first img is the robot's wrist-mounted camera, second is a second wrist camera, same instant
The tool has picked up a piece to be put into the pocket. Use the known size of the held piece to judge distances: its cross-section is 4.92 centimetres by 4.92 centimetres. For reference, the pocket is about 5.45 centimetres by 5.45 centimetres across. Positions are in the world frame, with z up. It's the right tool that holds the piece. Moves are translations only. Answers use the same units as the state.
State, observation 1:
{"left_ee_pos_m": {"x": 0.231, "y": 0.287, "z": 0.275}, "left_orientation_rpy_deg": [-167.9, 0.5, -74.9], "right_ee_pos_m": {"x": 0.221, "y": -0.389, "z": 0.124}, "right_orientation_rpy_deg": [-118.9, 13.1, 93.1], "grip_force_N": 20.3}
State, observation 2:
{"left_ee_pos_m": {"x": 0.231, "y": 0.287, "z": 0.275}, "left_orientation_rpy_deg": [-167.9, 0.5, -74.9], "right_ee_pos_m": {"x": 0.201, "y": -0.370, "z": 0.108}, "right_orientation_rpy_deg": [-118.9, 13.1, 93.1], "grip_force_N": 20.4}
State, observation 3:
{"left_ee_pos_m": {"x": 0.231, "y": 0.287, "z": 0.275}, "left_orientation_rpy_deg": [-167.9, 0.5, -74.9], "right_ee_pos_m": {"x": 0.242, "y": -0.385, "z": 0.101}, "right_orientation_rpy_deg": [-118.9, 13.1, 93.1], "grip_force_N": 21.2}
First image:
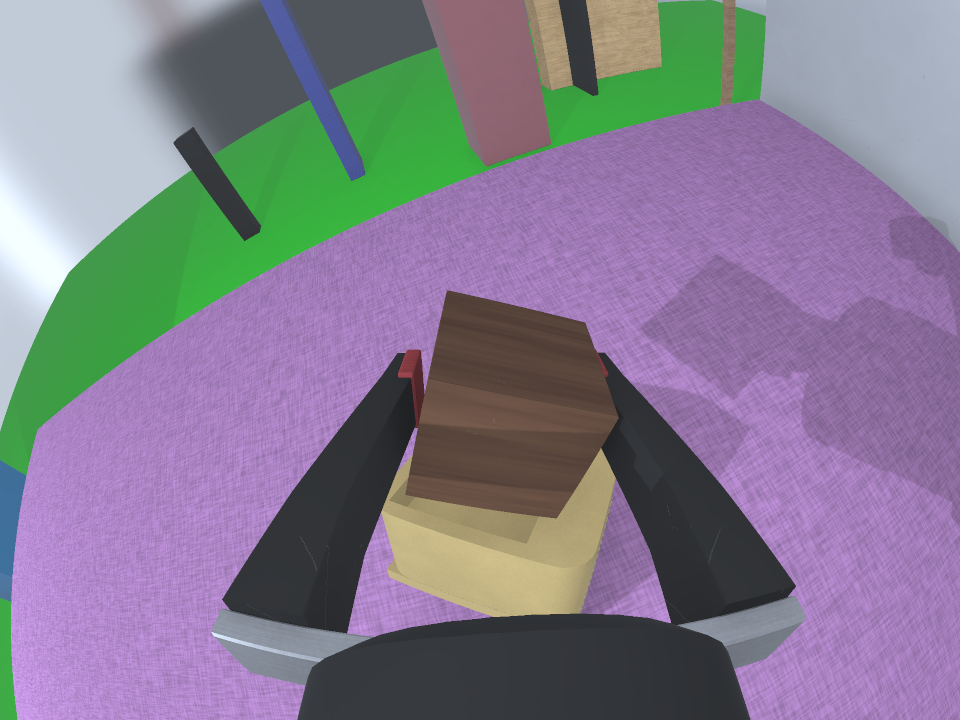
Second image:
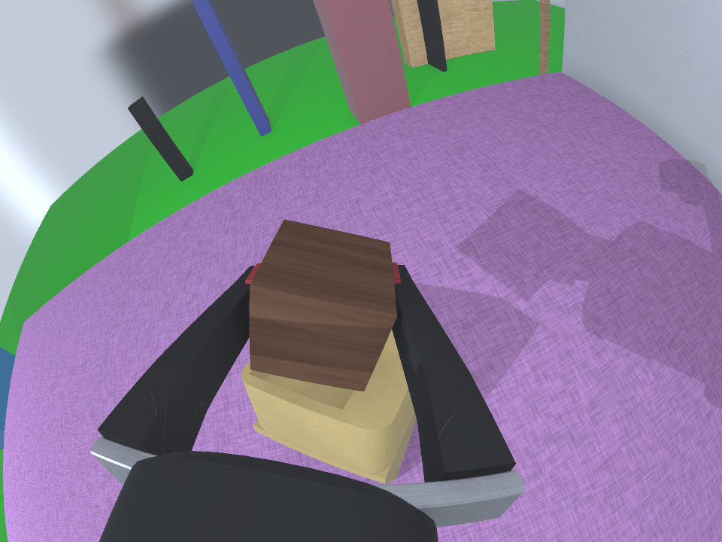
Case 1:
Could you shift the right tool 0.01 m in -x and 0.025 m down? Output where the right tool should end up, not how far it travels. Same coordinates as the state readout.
{"x": 0.232, "y": -0.385, "z": 0.076}

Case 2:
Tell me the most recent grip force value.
21.2 N
